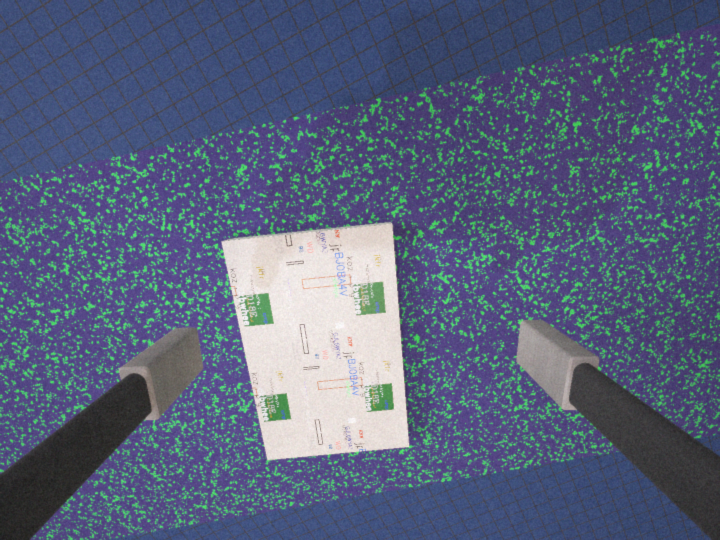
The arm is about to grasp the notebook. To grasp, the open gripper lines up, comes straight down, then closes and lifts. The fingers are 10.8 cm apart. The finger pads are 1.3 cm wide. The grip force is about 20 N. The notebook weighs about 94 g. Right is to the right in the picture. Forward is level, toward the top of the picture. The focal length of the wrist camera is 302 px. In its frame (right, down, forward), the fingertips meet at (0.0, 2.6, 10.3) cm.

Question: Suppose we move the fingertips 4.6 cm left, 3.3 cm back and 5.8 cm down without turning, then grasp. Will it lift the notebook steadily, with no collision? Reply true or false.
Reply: false
